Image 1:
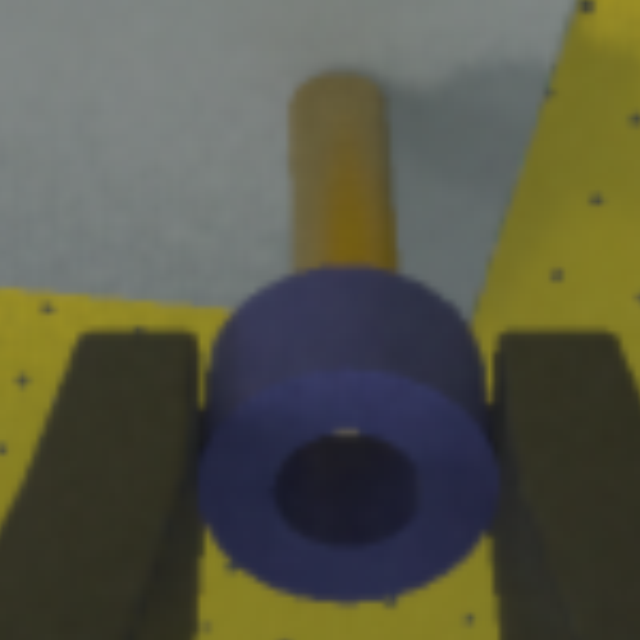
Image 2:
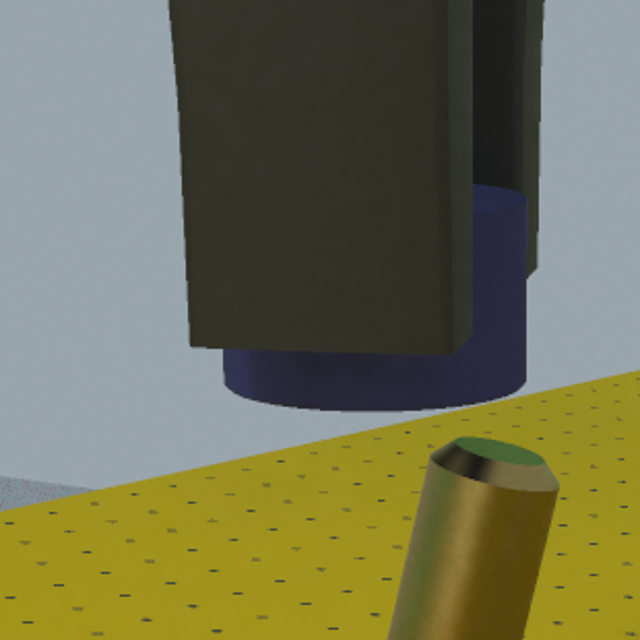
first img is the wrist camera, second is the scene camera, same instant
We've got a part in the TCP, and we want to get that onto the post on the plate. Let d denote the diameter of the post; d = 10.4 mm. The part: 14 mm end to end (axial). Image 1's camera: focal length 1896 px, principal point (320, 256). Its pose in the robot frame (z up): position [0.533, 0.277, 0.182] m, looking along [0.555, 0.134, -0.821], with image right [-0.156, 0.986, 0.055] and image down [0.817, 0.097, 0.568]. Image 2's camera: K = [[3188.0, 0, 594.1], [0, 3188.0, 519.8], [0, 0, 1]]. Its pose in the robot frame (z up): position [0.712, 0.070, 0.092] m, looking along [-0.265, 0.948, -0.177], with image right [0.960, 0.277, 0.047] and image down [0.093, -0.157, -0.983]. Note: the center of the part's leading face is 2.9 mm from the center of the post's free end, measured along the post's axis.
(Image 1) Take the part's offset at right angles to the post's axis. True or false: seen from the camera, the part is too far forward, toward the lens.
True

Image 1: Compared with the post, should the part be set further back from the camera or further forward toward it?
Further back

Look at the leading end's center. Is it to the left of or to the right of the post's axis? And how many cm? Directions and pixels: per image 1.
0.0 cm

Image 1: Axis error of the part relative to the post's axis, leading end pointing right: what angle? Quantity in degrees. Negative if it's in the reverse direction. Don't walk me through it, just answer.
1

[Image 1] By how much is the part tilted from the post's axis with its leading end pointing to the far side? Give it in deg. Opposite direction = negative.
13

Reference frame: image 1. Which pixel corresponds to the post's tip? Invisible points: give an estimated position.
(353, 432)

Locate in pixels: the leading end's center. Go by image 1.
(345, 380)

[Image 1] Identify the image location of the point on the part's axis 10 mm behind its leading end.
(347, 455)

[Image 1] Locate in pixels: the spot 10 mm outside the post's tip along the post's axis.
(357, 524)

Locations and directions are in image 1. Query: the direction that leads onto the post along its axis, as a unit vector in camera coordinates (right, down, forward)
[-0.02, -0.72, 0.70]

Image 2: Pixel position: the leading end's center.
(375, 383)

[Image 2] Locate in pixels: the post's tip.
(499, 450)

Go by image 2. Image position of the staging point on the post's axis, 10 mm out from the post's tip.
(529, 327)

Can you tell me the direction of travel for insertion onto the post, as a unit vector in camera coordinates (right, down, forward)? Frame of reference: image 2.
[-0.23, 0.95, 0.22]

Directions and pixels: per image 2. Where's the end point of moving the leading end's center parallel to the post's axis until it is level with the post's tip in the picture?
(367, 418)

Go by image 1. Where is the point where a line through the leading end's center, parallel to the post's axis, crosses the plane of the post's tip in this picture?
(344, 354)

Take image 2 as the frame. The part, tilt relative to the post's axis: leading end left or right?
Right
